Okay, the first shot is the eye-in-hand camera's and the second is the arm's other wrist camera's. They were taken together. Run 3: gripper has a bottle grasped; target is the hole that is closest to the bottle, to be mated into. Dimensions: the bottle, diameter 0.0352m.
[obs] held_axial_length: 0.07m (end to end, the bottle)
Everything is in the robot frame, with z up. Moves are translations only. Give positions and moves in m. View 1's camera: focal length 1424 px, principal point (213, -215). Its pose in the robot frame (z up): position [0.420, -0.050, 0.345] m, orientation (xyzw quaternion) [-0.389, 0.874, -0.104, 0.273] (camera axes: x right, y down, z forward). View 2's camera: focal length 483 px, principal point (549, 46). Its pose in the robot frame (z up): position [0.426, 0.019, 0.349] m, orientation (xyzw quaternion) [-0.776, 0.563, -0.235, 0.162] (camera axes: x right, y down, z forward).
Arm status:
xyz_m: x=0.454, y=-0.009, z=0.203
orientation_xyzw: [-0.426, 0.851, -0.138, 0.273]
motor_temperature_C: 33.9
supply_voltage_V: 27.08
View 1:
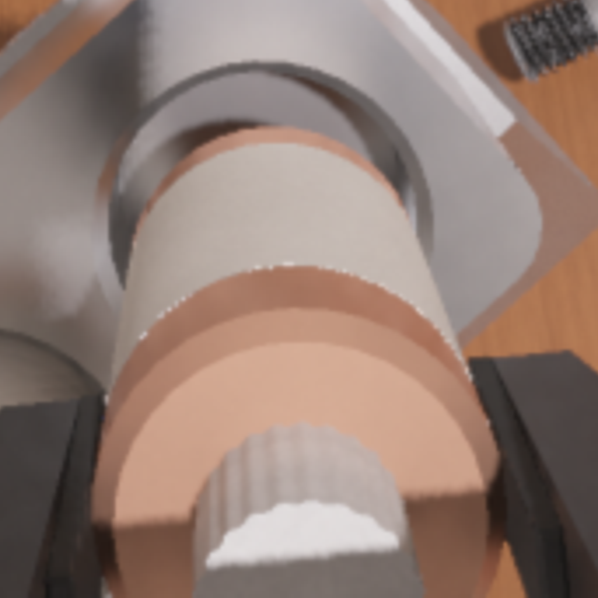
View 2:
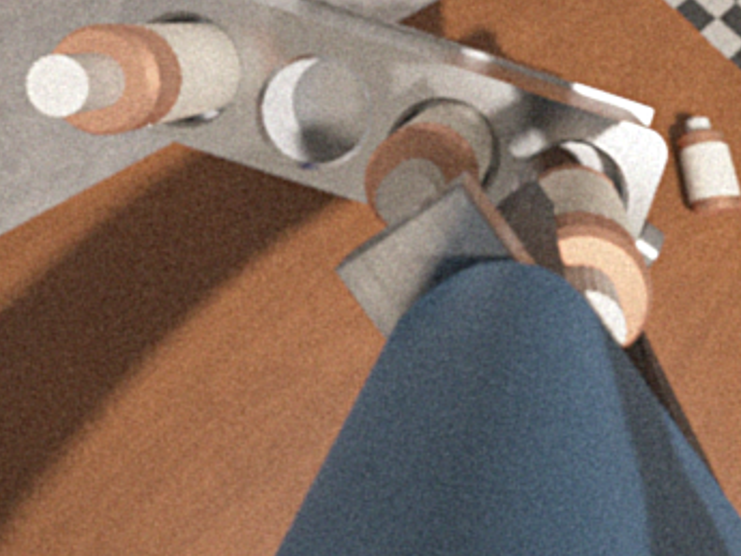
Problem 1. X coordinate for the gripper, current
0.454
